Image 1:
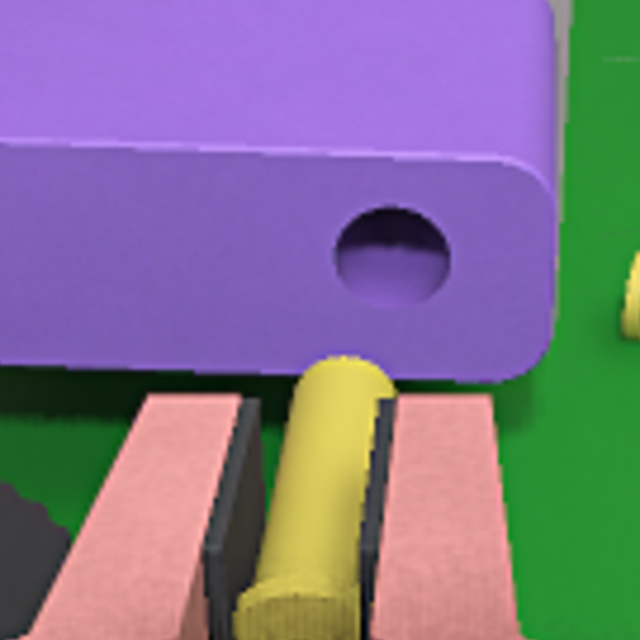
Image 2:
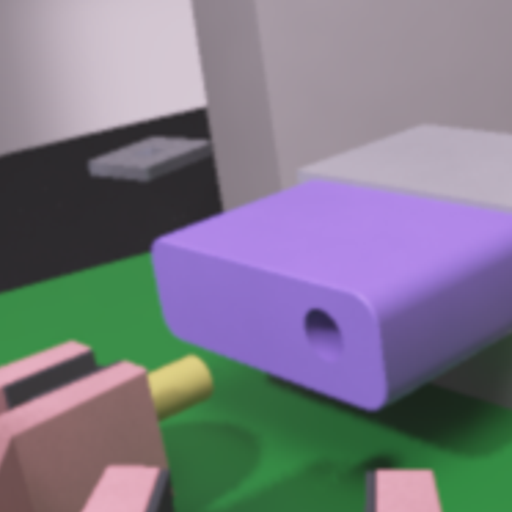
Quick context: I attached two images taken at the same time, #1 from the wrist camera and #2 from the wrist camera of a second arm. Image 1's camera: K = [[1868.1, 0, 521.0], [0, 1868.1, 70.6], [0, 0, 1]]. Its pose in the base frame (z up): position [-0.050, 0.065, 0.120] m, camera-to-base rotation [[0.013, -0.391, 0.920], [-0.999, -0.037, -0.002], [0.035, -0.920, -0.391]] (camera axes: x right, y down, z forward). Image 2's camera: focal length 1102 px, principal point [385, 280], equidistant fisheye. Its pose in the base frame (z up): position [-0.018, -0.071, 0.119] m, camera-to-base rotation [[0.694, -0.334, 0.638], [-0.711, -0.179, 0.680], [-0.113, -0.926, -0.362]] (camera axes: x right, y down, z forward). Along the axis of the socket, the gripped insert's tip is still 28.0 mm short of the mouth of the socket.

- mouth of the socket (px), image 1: [392, 258]
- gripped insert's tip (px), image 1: [345, 402]
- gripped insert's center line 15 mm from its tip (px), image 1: [327, 514]
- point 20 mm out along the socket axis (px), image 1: [374, 375]
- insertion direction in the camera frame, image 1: [0.01, -0.39, 0.92]
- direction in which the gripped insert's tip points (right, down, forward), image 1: [0.00, -0.36, 0.93]
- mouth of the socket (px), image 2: [323, 334]
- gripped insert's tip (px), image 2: [198, 378]
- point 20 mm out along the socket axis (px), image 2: [241, 375]
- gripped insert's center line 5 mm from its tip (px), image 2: [175, 388]
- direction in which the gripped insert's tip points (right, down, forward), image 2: [0.69, -0.31, 0.66]
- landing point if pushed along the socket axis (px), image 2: [316, 321]
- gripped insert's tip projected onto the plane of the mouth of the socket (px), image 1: [375, 234]

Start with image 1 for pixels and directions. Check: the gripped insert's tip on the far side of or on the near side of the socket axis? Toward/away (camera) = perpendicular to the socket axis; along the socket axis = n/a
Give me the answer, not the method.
near side

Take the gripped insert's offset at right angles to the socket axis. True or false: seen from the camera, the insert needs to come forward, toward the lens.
False

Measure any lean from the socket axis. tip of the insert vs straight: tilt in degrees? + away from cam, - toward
+2°

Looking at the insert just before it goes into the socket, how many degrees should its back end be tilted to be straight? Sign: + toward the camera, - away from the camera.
-2°

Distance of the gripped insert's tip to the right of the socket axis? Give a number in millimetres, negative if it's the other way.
-1.9
